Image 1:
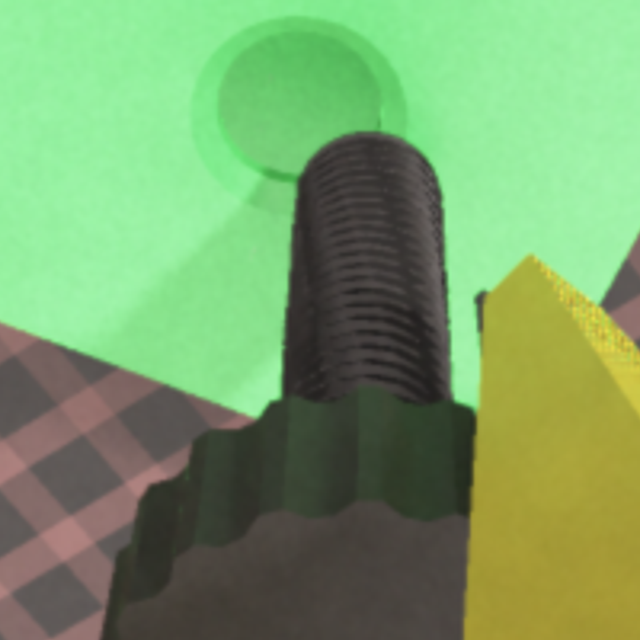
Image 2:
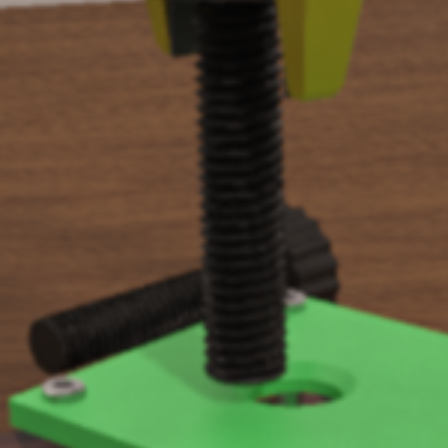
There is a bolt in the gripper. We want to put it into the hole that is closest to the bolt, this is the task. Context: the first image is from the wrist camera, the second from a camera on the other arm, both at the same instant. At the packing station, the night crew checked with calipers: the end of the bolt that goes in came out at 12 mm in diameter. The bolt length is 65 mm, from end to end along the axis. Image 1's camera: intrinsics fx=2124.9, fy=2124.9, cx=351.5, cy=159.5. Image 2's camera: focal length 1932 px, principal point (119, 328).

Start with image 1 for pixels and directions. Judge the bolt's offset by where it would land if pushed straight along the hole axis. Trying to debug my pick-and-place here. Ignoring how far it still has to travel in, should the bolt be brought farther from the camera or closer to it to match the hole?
Closer

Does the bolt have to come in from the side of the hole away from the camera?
Yes

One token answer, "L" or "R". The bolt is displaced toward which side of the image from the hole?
R

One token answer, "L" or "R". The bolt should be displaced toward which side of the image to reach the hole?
L
